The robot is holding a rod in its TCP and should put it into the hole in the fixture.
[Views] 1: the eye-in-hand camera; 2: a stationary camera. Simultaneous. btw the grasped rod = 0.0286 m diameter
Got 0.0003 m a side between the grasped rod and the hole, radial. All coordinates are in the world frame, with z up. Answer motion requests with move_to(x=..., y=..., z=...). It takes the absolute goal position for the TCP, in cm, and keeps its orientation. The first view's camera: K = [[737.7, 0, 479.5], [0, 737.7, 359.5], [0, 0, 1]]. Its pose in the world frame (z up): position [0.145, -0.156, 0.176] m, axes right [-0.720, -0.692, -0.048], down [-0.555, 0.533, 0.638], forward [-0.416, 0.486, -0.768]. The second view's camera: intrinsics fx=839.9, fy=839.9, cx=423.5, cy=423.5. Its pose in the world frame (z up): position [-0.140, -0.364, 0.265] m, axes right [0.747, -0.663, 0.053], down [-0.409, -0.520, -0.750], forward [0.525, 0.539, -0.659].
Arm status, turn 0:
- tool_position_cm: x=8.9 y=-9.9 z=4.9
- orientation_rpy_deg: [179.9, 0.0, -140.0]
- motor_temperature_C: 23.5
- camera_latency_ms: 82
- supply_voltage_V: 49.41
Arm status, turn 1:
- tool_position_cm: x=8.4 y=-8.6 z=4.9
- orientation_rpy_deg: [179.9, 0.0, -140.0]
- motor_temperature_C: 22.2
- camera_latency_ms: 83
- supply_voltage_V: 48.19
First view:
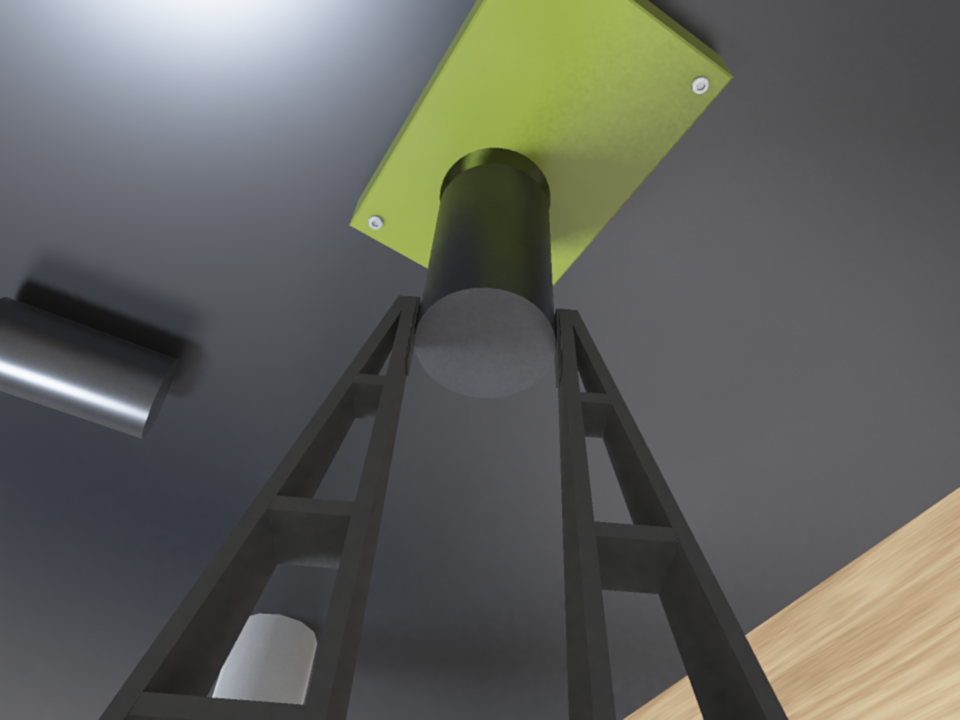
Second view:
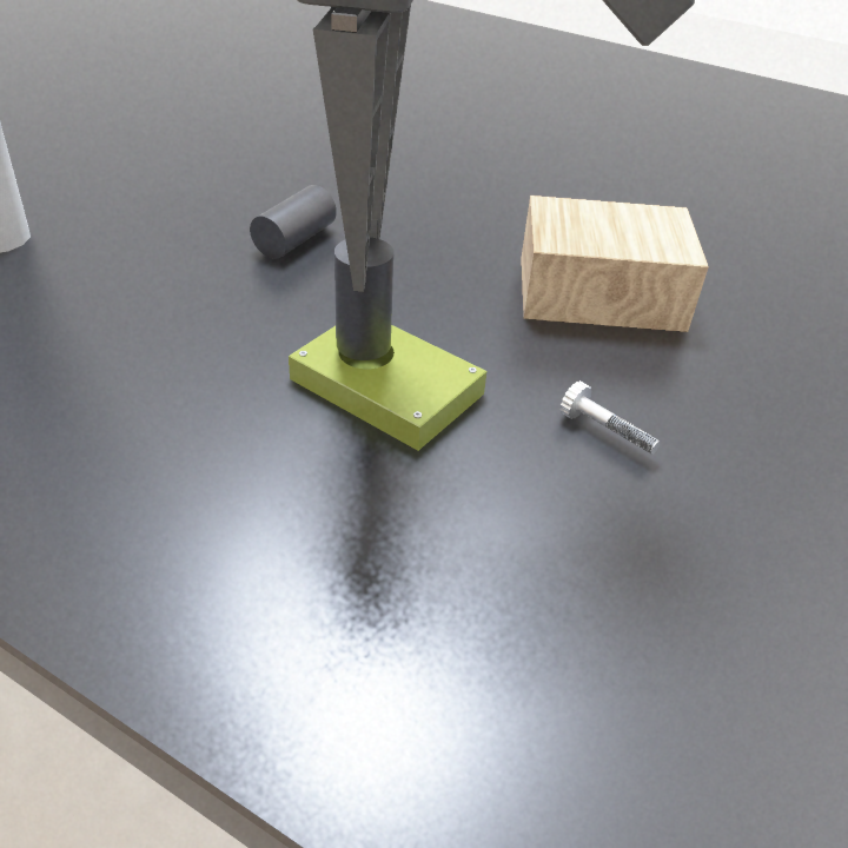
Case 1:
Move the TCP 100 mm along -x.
move_to(x=-1.6, y=-8.6, z=4.9)
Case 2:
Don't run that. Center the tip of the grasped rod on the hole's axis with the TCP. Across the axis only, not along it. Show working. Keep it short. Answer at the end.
Now at x=8.4 y=-8.6 z=4.9
Move by x=0.1 y=-0.1 z=0.0
x: 8.4 + 0.1 = 8.5
y: -8.6 - 0.1 = -8.7
z: 4.9 + 0.0 = 4.9
Final answer: move_to(x=8.5, y=-8.7, z=4.9)
